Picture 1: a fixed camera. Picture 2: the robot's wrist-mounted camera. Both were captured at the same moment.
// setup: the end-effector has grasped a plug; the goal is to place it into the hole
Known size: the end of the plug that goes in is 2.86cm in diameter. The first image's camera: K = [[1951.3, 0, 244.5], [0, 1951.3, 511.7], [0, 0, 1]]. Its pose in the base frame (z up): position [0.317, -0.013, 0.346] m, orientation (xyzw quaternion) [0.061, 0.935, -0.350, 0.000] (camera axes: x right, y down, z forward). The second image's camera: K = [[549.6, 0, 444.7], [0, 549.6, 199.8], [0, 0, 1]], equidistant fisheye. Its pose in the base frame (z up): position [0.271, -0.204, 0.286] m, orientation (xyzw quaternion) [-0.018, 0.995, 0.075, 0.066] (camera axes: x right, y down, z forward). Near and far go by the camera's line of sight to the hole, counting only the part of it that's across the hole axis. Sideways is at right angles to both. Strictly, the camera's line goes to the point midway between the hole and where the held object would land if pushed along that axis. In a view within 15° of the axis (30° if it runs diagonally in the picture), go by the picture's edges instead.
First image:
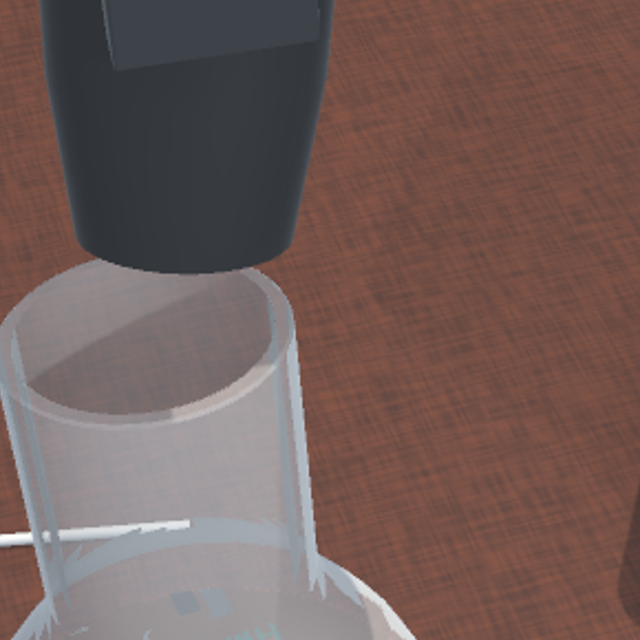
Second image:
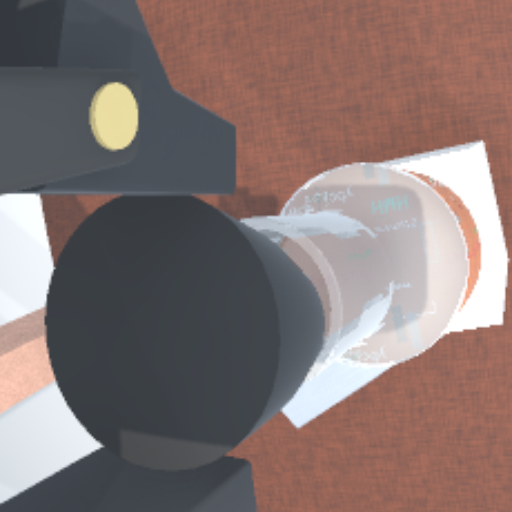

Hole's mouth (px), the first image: [142, 331]
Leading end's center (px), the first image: [184, 232]
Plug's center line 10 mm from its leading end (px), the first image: [185, 140]
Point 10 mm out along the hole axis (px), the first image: [130, 255]
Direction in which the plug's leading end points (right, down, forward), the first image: [-0.03, 0.87, 0.49]
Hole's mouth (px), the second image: [259, 305]
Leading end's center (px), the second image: [257, 322]
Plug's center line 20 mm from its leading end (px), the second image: [205, 326]
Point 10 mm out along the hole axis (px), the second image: [232, 316]
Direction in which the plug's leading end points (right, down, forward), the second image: [0.01, 0.18, 0.98]
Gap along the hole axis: 11.8 mm
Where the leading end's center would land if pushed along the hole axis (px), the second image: [288, 309]
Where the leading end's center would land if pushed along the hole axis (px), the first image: [197, 323]
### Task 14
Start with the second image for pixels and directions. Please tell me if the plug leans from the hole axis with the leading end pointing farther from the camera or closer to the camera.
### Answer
Farther
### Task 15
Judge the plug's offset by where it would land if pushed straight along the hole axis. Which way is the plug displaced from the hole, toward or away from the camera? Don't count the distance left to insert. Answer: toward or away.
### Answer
toward
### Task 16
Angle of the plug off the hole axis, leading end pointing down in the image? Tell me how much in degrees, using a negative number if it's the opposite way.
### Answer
+6.3
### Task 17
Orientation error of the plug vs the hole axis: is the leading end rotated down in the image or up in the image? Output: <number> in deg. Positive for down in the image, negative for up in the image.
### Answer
+6.3
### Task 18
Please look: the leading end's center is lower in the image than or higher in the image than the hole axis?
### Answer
Lower
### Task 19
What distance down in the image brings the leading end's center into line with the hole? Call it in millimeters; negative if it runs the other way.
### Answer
-2.5
